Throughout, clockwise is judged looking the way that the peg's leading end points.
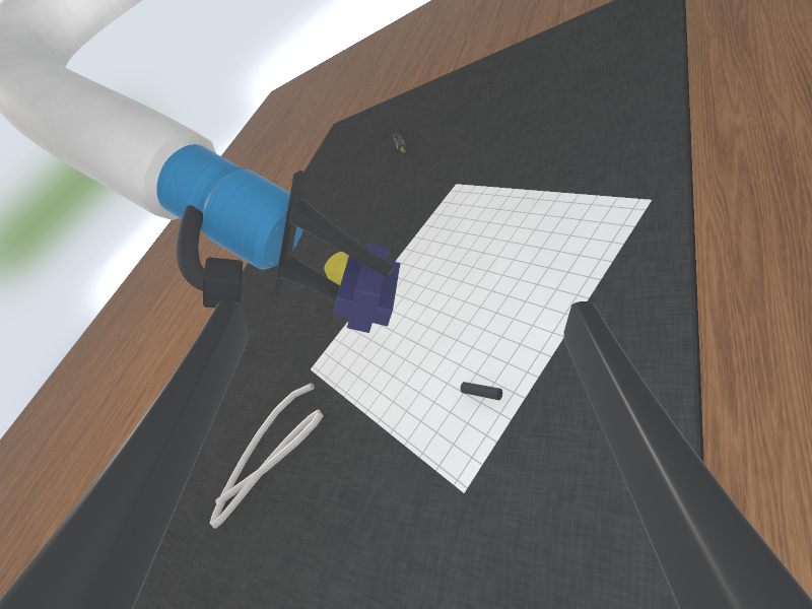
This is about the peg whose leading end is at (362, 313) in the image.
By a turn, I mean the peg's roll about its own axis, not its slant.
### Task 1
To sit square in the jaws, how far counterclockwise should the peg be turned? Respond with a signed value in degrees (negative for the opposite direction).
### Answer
5
